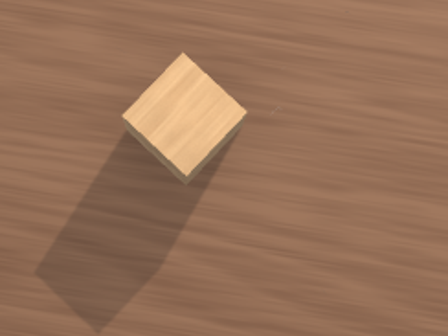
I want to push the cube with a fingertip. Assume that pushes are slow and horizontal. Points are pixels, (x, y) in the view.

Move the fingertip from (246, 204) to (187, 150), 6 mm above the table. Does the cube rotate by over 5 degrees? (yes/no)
yes
